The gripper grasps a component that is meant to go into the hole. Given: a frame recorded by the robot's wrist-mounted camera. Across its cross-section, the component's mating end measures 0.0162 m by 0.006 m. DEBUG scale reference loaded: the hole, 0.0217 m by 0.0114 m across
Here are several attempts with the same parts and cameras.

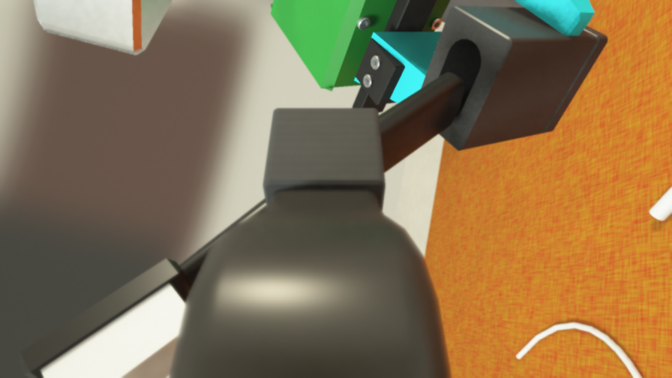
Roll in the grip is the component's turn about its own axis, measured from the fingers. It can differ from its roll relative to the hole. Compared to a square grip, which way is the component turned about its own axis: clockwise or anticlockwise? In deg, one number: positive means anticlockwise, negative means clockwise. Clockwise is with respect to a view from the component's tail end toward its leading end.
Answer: 0
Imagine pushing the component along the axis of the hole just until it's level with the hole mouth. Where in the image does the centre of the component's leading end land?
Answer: (461, 93)

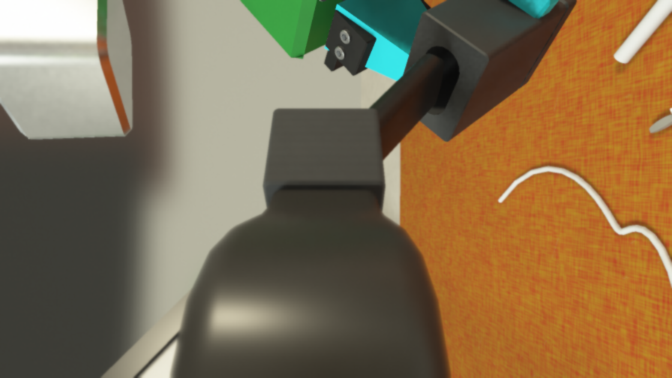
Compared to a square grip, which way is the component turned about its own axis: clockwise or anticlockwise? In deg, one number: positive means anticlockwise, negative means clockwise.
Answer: 0
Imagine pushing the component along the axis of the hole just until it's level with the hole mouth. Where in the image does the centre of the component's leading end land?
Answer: (440, 71)

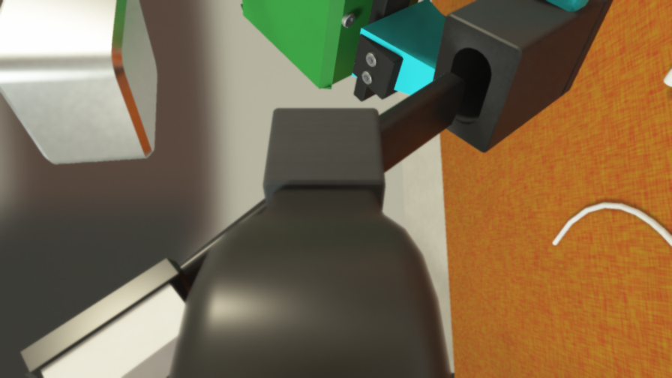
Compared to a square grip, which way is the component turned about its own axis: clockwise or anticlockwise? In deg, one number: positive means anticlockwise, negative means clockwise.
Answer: 0
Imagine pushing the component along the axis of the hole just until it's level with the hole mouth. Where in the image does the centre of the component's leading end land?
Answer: (458, 92)
